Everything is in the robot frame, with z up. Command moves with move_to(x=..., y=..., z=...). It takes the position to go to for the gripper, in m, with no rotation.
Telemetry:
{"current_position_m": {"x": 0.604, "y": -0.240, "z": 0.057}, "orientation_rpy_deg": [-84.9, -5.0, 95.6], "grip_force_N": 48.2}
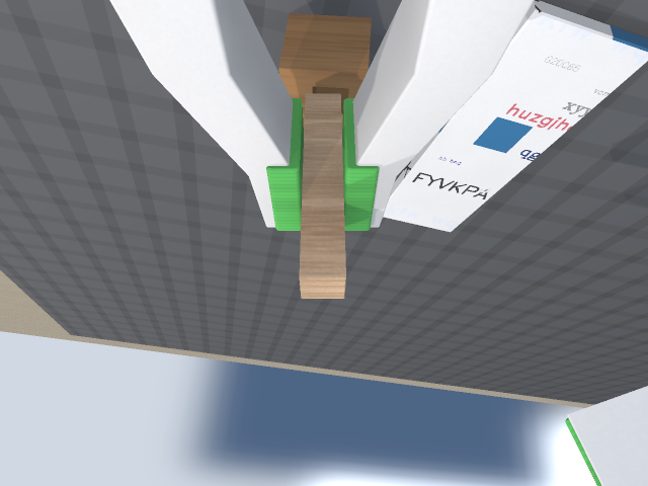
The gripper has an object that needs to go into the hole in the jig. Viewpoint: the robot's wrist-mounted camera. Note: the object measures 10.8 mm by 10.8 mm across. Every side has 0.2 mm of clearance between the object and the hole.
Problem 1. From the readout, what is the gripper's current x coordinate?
0.604
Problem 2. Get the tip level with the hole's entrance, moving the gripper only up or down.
move_to(x=0.604, y=-0.240, z=0.054)
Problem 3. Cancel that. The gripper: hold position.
move_to(x=0.604, y=-0.240, z=0.057)
